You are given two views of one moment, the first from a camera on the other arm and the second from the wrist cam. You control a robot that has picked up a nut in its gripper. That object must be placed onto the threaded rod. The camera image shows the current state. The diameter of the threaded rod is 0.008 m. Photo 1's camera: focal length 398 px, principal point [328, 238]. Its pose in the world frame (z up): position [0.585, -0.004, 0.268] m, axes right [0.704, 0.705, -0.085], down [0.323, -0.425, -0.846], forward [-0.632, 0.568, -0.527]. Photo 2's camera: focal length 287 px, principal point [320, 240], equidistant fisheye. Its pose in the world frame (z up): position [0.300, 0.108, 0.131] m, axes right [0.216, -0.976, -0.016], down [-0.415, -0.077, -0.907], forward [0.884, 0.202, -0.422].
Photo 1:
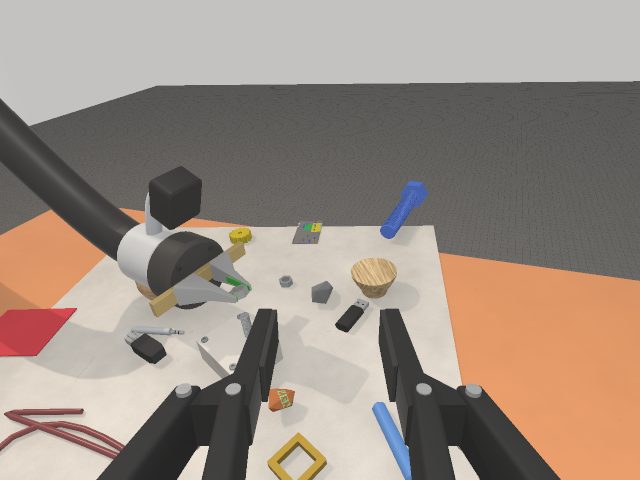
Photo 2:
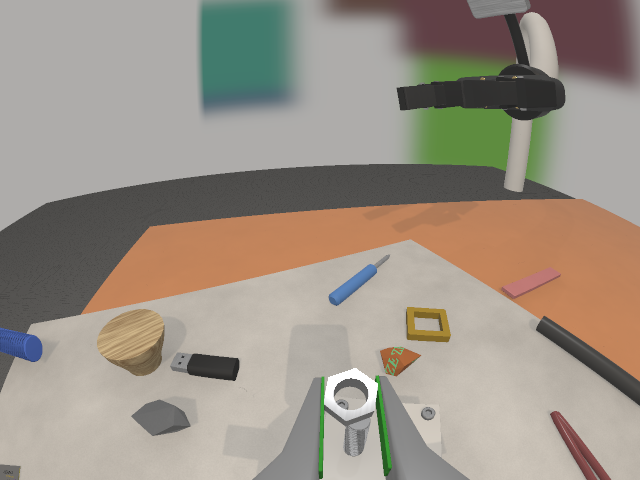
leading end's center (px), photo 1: [240, 295]
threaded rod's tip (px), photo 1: [244, 315]
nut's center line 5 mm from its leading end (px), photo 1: [238, 290]
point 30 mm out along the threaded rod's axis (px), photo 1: [236, 286]
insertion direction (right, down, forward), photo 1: [0.08, 0.85, 0.53]
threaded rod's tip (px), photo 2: [358, 420]
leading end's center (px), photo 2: [349, 401]
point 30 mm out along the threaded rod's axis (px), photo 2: [367, 362]
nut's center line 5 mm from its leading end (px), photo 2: [350, 395]
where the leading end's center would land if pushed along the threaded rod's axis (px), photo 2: [346, 428]
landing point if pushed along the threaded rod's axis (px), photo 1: [244, 311]
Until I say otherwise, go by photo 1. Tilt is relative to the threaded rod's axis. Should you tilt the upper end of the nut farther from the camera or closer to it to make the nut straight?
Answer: closer
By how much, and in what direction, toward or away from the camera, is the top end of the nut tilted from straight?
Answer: 14° away from the camera
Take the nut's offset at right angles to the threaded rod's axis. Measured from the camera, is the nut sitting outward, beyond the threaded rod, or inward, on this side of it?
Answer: Outward
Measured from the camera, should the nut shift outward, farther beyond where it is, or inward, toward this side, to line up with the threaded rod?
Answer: Inward
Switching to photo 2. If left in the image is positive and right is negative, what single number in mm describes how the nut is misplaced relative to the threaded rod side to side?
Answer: +3.3 mm
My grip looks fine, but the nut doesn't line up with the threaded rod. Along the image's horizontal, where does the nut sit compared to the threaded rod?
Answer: To the left of it.
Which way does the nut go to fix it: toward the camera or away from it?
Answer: Away from the camera, 3.6 mm.
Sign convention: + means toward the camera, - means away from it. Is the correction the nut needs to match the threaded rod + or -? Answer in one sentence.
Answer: The correction is -.
